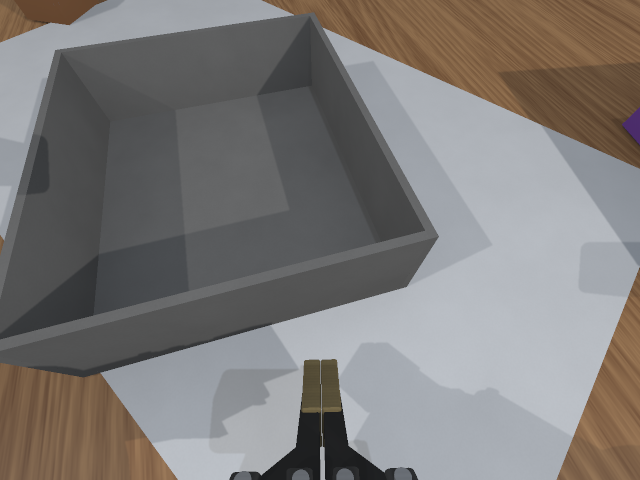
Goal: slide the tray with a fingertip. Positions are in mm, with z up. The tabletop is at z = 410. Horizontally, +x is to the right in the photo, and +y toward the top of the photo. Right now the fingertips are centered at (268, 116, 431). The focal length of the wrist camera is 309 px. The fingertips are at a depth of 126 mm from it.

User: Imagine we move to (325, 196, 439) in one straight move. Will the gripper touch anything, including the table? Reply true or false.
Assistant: true
